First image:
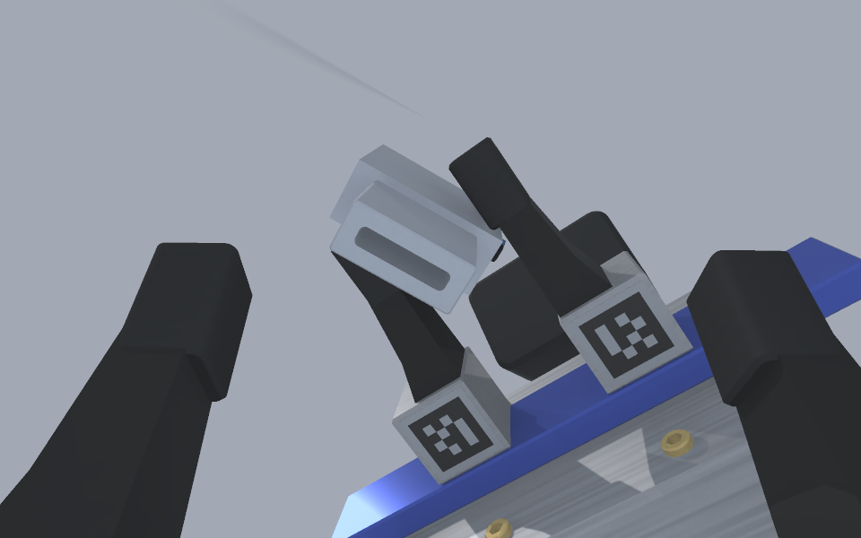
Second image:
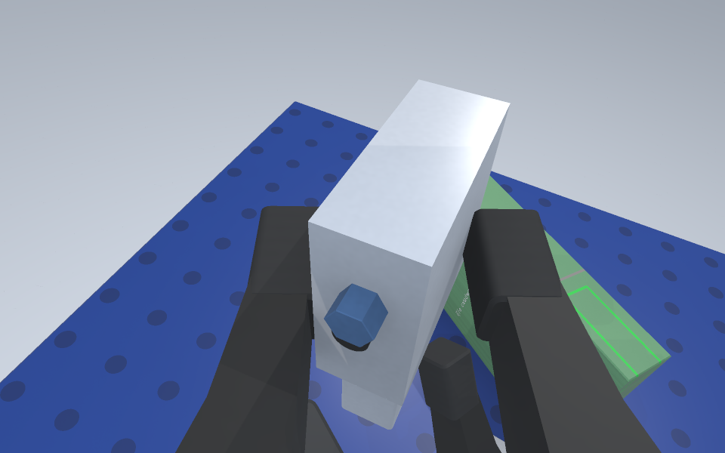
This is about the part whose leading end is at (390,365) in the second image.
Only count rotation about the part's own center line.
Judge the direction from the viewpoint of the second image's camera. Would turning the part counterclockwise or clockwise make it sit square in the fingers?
Counterclockwise

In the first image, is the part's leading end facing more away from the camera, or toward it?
Toward

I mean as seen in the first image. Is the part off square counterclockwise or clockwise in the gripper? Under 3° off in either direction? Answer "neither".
Counterclockwise

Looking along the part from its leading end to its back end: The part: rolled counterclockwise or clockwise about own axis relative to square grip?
Counterclockwise

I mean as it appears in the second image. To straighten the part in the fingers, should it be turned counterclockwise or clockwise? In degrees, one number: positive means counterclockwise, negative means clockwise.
25
